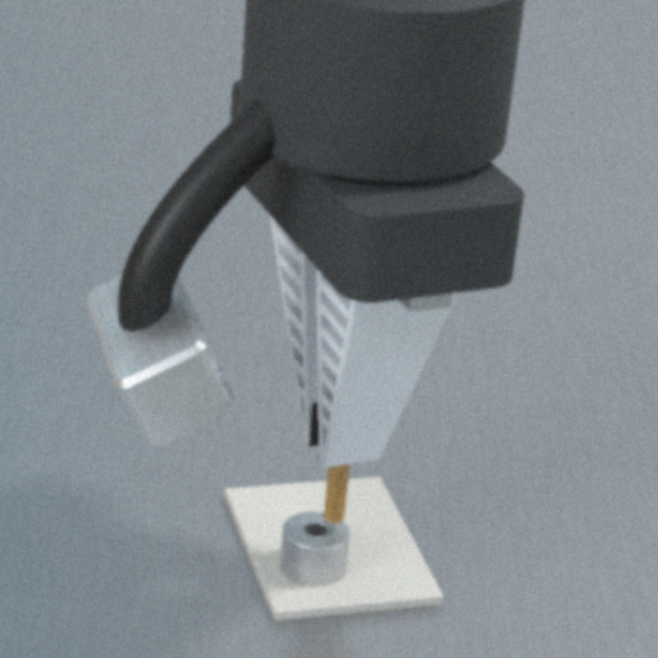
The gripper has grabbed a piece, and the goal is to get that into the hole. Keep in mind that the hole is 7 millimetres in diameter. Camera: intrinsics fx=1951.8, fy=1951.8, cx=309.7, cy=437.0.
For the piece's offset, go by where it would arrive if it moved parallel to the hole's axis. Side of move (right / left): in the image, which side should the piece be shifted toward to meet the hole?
Left
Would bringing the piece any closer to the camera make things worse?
No
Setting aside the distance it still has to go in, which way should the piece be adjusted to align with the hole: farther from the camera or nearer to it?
Nearer
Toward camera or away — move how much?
1.9 mm toward the camera.
